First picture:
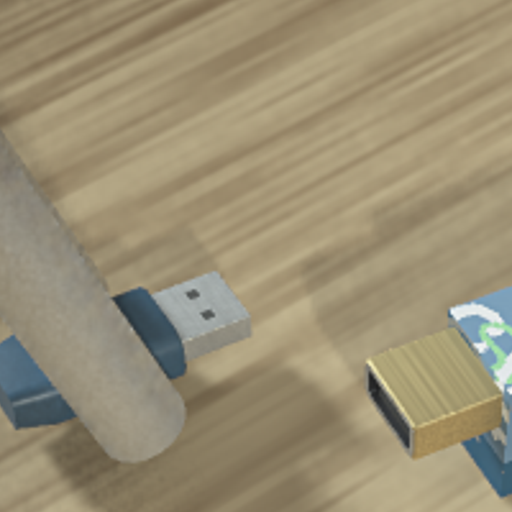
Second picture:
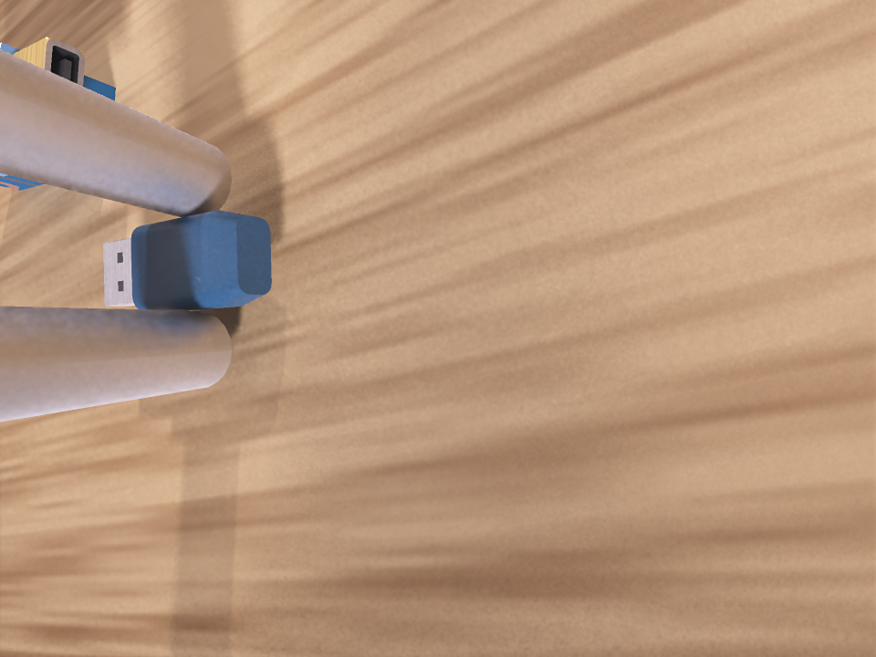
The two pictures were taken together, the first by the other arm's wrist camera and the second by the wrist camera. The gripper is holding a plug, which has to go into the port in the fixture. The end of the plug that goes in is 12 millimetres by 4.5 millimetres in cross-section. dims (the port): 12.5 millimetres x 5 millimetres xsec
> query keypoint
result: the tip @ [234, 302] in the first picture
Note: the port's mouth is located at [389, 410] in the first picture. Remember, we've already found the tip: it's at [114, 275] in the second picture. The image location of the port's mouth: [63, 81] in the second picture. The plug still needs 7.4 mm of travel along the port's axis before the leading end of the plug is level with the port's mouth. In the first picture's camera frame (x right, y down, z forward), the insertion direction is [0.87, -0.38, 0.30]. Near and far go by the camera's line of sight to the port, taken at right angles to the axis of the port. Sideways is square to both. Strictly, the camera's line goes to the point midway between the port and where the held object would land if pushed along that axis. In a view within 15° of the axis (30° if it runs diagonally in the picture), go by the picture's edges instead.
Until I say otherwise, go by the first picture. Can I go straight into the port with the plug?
Not yet. Twist the plug 5 deg clockwise, as seen from its back end. Shift the plug 22.8 mm toward the bottom of the picture and 30.1 mm to the near side. Then guide it straight in.
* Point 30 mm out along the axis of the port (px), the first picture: [200, 482]
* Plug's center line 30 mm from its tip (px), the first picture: [56, 371]
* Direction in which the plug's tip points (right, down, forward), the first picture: [0.86, -0.40, 0.31]
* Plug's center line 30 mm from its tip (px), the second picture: [216, 260]
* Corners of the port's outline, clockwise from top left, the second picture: [52, 44], [79, 55], [74, 117], [47, 108]
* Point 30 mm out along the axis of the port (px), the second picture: [156, 41]
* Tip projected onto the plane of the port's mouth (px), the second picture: [93, 277]
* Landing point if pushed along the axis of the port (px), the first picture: [277, 287]
